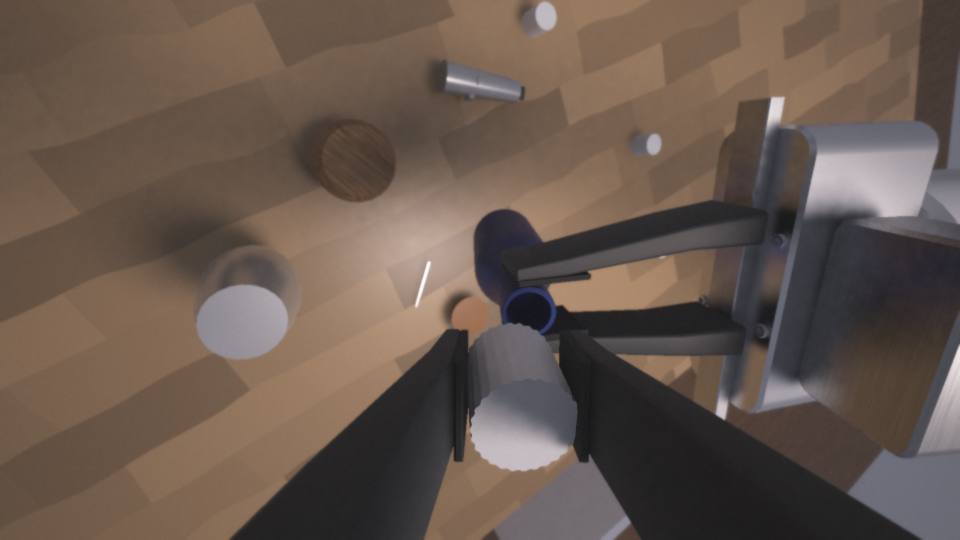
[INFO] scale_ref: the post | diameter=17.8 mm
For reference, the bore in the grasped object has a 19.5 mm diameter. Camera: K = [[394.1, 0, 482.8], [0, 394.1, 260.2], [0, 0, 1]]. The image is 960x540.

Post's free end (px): (528, 313)
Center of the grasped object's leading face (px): (509, 362)
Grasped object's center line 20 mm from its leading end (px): (521, 411)
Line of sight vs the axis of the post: 26°
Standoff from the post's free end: 21.0 mm
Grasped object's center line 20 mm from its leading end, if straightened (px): (517, 411)
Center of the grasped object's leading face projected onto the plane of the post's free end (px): (502, 326)
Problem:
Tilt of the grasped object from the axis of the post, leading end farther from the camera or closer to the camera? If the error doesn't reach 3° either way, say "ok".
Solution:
ok
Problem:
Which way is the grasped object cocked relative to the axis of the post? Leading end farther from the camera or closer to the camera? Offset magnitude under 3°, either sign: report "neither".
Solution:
neither
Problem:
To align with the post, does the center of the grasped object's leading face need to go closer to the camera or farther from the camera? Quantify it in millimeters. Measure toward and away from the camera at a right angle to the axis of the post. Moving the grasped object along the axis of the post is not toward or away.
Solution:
Closer, 2.4 mm
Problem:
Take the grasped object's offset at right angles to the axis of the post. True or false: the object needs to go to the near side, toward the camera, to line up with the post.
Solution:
True
